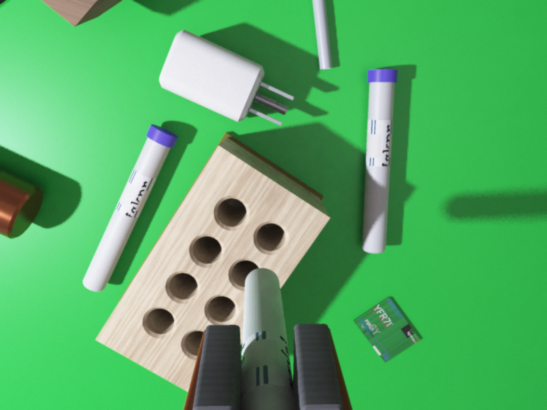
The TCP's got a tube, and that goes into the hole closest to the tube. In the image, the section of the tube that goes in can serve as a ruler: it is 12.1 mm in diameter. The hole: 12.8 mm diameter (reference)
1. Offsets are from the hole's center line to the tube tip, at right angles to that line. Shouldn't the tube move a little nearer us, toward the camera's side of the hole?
Yes
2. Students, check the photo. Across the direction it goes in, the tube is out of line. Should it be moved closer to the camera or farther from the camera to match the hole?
Closer
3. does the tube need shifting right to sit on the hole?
yes
